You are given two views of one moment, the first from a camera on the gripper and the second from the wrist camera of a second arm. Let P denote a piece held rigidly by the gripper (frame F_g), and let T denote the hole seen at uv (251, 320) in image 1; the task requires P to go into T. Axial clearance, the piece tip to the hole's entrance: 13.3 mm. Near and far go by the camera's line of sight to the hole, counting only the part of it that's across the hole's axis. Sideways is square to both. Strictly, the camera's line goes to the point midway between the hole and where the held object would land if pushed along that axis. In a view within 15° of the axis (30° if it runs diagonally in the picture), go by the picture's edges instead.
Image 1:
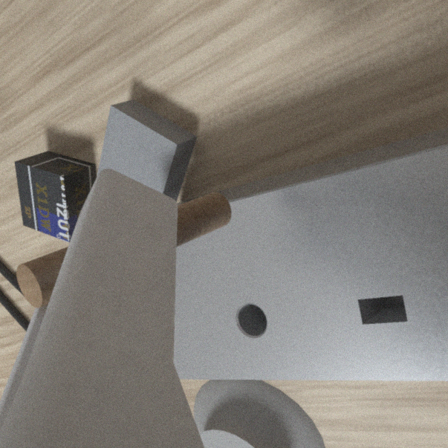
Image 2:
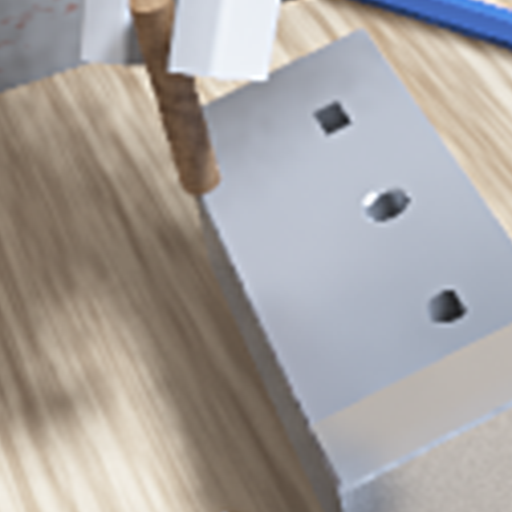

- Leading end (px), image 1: (218, 209)
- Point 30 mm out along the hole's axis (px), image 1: (150, 373)
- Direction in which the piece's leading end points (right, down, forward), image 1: [0.70, -0.36, 0.61]
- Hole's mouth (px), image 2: (385, 204)
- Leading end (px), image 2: (201, 180)
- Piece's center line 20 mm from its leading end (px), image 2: (172, 79)
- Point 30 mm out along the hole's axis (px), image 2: (317, 42)
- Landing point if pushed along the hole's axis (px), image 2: (234, 246)
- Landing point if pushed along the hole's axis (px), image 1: (258, 201)
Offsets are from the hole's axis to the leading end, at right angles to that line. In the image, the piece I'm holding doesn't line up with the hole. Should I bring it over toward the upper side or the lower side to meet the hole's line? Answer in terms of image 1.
lower
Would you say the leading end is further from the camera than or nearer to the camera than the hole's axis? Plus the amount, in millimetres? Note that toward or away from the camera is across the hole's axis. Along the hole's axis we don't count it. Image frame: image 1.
10.6 mm nearer
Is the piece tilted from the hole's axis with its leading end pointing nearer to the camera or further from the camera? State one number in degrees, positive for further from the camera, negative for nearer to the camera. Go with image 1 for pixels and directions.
-12
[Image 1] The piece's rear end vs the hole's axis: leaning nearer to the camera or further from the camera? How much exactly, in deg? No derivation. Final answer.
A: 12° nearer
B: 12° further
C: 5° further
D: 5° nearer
B
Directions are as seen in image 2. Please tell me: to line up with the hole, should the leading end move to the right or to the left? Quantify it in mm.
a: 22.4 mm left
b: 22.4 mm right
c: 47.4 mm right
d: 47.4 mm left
b
